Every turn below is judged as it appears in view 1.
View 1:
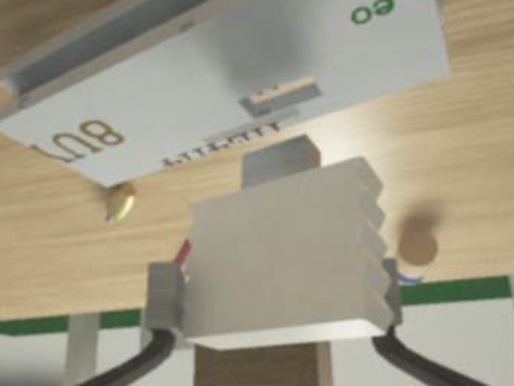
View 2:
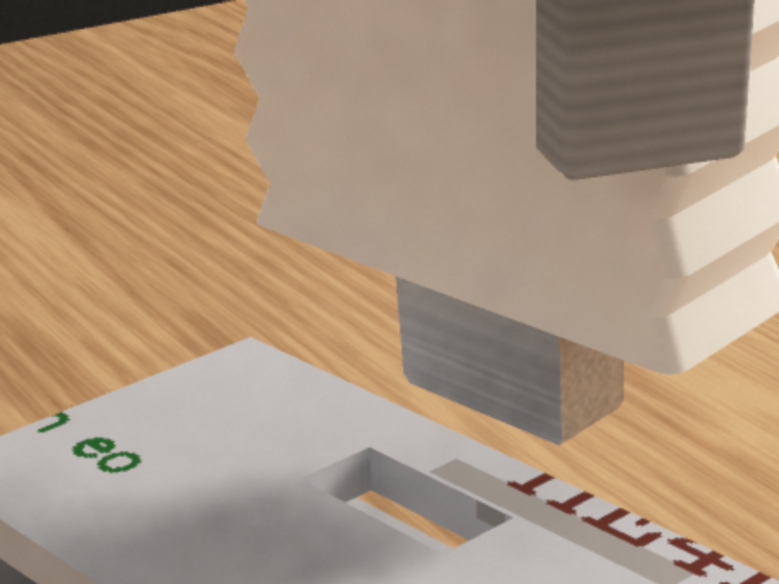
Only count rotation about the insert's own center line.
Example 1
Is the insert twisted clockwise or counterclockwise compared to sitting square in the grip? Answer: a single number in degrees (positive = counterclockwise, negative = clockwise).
30
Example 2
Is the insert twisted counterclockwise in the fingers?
yes
